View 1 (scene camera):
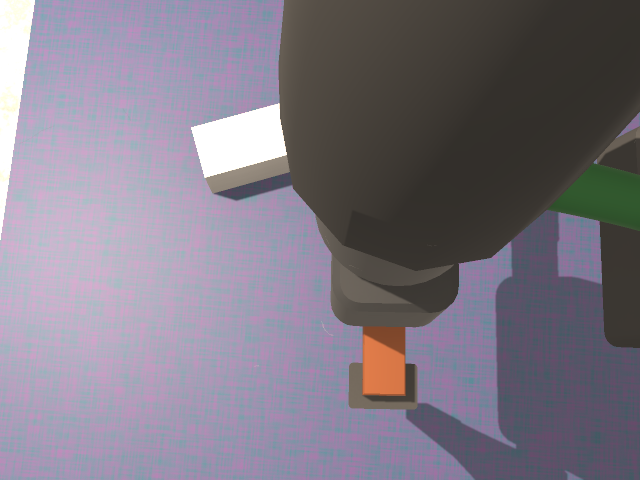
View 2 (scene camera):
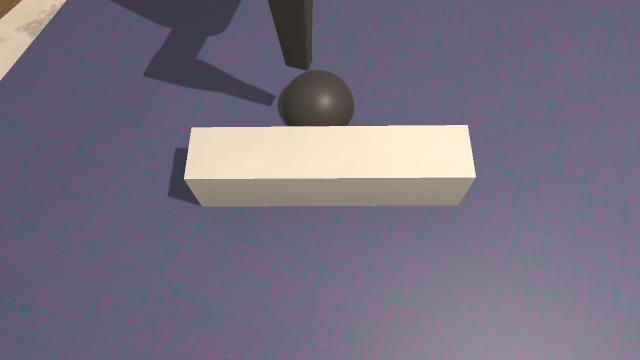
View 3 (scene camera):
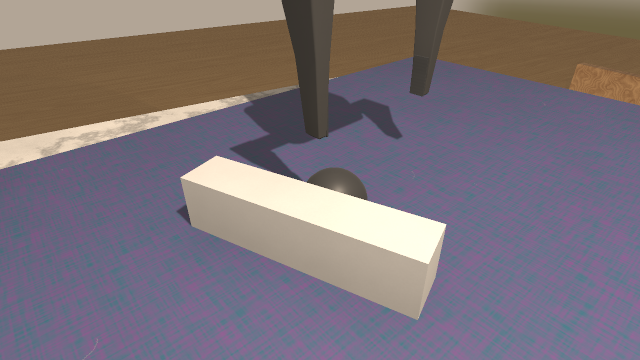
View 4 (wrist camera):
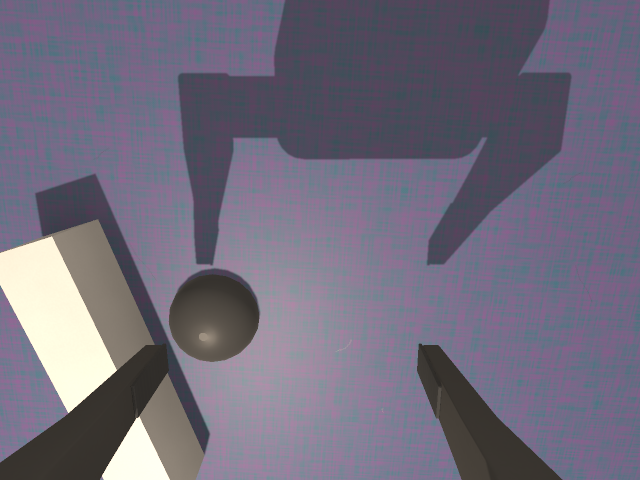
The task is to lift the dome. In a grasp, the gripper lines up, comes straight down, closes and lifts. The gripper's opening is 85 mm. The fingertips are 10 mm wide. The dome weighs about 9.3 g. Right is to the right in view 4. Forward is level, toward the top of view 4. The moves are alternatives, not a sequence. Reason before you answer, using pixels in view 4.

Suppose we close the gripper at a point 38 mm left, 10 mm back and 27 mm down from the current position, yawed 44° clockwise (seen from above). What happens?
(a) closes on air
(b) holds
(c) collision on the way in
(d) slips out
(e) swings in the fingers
Open fingertips: (121, 275) and (281, 406)
Their height above the table: 16 mm
Way in: clear.
The fingers overlap it by 3 mm from their tips.
They meet a corner or a slope.
That's too steep for friction to hold.
Answer: d

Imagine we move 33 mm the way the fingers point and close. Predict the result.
Open fingertips: (196, 315) and (399, 315)
Their height above the table: 10 mm
Way in: a finger hits the dome at (190, 336).
Answer: A finger hits the dome on the way in.

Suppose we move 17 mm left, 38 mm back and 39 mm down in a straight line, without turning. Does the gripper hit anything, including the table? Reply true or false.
Path of the gripper's tip: (292, 357) to (261, 387)
Height above the table: 43 mm to 4 mm
After 39 mm, a finger hits the bar at (137, 412).
Answer: true
